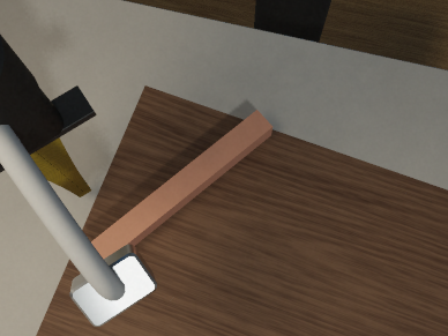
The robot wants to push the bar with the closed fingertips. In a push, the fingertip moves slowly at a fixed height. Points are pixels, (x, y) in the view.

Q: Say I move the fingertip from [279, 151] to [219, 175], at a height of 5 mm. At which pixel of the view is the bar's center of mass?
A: [184, 187]

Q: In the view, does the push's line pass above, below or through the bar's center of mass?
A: Through it

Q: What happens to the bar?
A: It slides along with almost no turn.
